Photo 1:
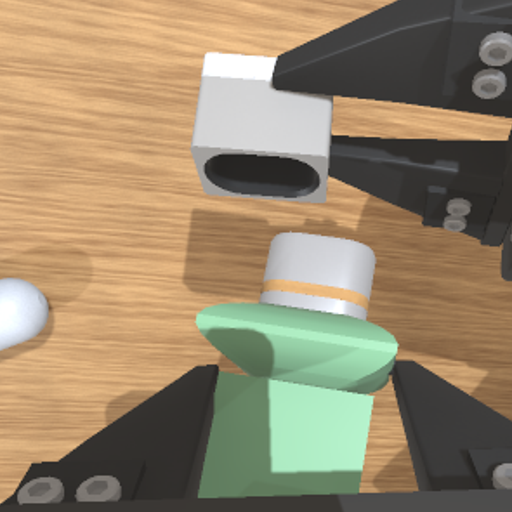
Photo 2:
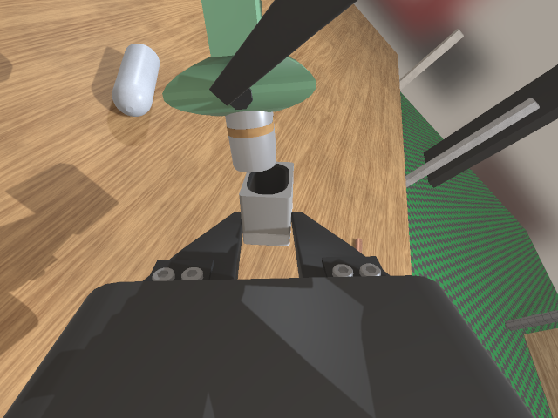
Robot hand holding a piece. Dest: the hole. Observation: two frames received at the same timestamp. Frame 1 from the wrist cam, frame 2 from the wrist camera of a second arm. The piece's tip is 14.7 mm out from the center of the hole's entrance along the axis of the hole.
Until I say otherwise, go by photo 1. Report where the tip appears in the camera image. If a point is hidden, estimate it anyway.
(324, 247)
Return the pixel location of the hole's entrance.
(262, 176)
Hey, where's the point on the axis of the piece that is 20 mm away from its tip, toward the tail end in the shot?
(307, 336)
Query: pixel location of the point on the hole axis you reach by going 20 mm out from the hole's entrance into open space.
(253, 260)
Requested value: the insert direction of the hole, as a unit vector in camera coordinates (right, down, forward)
[0.07, -0.96, 0.27]
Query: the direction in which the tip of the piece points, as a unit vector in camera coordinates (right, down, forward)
[0.17, -0.97, 0.19]
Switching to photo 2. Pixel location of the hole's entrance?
(268, 177)
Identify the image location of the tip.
(256, 159)
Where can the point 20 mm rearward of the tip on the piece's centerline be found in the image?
(248, 95)
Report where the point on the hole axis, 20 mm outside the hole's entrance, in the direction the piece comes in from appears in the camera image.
(267, 128)
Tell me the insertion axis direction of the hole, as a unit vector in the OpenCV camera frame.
[0.00, 0.82, 0.58]
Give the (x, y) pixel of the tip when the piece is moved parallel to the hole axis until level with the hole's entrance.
(257, 197)
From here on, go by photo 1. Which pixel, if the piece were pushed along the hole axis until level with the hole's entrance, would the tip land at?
(328, 187)
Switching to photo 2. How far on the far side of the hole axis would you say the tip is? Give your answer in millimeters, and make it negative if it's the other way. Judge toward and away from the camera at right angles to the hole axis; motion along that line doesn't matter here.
-14.2
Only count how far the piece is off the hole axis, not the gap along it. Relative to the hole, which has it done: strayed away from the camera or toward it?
toward
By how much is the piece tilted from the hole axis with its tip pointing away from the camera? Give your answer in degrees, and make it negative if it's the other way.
-6
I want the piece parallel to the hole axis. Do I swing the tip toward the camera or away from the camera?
Away
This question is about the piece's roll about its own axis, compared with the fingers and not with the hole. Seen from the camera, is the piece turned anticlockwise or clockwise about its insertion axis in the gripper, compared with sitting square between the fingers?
Anticlockwise
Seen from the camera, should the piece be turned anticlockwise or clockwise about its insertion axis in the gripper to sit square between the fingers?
Clockwise
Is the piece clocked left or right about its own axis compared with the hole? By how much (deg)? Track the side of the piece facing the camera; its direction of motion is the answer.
5° right
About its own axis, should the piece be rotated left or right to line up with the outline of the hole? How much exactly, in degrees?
5° left
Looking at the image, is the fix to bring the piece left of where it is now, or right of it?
The fix is to bring it right.
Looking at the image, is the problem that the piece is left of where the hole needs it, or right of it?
It's left of it.
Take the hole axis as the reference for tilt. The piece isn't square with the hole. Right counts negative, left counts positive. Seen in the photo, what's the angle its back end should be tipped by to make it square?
-4°
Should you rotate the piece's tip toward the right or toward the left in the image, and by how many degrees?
Toward the left, 4°
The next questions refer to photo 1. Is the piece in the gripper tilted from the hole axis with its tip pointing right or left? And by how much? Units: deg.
5° right
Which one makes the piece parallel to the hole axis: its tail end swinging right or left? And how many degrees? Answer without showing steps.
5° right
